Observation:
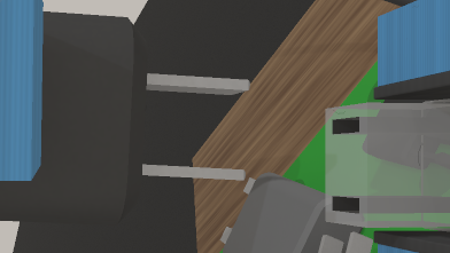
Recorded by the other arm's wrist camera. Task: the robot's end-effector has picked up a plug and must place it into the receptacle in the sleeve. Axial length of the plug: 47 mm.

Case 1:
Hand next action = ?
Swing the plug's tail end 3° down in the image and 2° closer to the camera, pivoting on its tip. Move the plug 5.1 mm down in the image and 7.7 mm farther from the camera. Then guide it straight in.
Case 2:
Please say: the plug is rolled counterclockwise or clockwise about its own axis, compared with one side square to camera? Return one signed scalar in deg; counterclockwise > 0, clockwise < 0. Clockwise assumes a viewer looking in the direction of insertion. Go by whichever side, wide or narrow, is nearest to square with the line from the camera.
4
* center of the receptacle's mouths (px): [345, 165]
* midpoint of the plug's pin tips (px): [239, 131]
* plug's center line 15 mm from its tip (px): [138, 125]
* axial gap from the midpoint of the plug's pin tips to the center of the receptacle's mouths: 21.4 mm
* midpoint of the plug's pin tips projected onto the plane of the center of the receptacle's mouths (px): [376, 132]
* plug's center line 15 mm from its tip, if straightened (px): [139, 130]
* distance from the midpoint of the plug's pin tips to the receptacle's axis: 9.3 mm
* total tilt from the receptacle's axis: 4°
